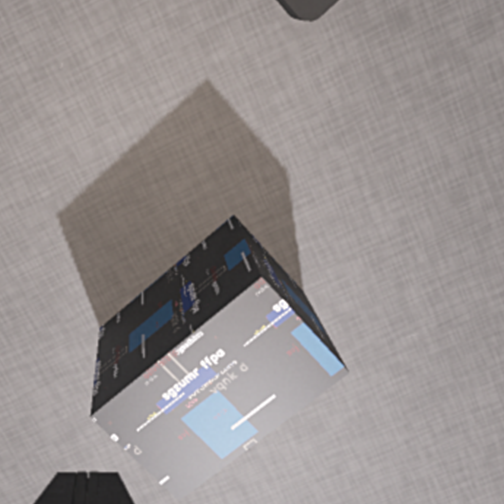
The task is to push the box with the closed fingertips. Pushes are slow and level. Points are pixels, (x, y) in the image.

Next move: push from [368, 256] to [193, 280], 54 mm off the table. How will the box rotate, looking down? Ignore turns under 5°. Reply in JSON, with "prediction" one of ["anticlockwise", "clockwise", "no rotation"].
{"prediction": "anticlockwise"}
